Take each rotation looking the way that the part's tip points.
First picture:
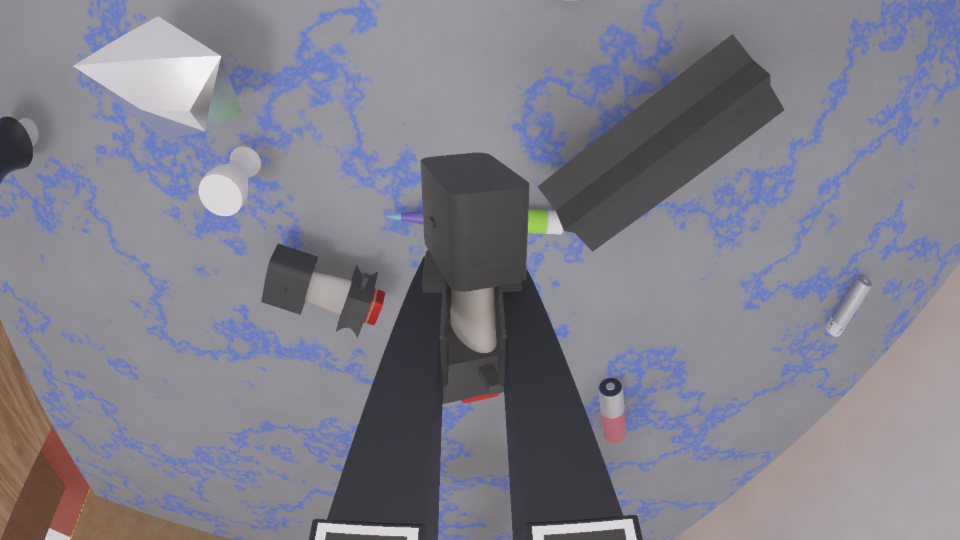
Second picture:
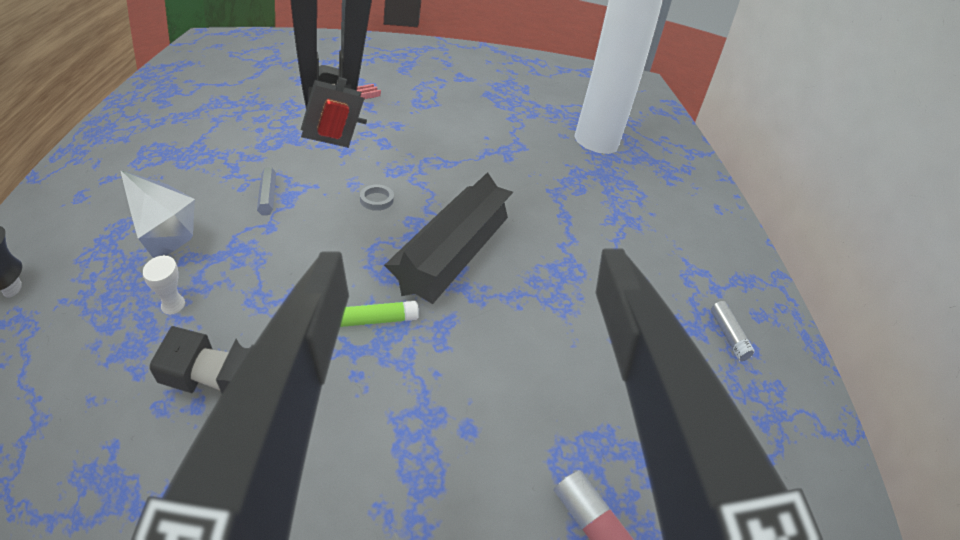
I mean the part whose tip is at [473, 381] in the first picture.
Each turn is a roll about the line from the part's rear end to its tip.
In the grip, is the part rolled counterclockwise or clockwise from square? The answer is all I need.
Counterclockwise

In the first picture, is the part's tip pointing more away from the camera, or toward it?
Away

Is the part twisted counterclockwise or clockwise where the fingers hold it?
Counterclockwise

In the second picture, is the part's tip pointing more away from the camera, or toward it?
Toward
